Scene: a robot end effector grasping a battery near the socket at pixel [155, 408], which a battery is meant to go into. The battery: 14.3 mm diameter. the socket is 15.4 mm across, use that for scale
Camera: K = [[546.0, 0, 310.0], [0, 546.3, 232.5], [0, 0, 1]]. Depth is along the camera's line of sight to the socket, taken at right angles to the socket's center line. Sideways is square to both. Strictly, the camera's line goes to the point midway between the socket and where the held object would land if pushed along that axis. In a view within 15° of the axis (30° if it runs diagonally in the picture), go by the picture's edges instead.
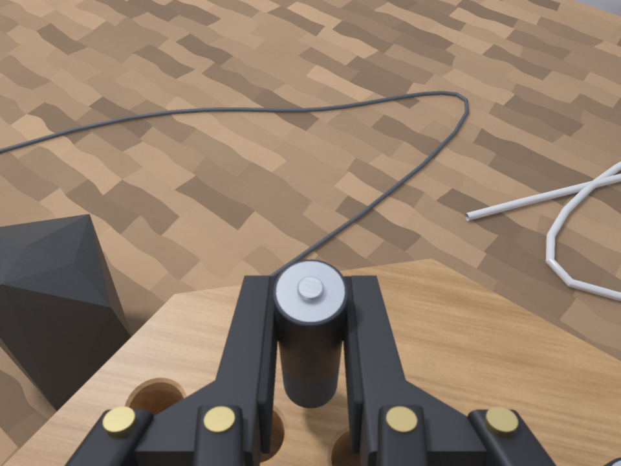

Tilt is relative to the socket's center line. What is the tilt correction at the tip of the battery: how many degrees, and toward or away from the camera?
2° toward the camera
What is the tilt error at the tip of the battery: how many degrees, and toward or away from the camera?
2° away from the camera
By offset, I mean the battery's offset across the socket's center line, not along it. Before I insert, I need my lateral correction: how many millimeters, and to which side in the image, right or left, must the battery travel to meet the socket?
40.7 mm, left
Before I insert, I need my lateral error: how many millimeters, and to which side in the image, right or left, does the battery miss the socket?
40.7 mm, right
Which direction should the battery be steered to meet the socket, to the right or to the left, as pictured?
It should be steered to the left.
